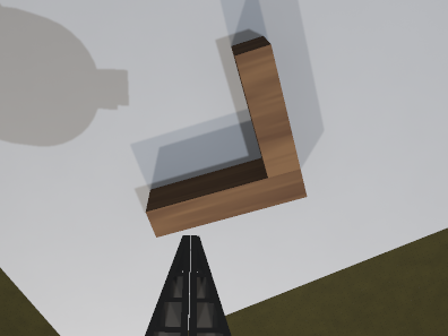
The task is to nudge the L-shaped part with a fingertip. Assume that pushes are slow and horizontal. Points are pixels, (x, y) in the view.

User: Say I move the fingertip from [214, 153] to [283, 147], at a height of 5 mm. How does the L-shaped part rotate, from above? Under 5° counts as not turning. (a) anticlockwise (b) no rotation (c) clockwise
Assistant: b

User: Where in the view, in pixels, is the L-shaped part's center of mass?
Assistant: [241, 157]

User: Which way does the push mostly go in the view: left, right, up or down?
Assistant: right
